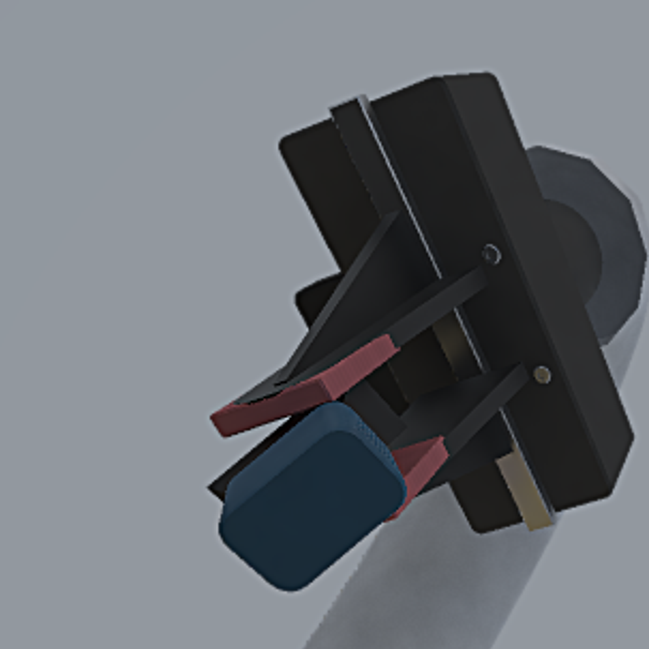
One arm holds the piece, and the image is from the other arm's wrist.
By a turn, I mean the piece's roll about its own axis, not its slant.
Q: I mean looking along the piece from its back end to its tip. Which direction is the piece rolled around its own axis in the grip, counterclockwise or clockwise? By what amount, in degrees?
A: 16° clockwise
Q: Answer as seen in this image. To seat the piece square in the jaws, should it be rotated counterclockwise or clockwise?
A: Clockwise
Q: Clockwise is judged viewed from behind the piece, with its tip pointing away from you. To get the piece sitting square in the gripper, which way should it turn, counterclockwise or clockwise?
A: Counterclockwise
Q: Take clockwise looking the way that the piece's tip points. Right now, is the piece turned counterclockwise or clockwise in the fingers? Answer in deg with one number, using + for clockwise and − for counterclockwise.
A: 16
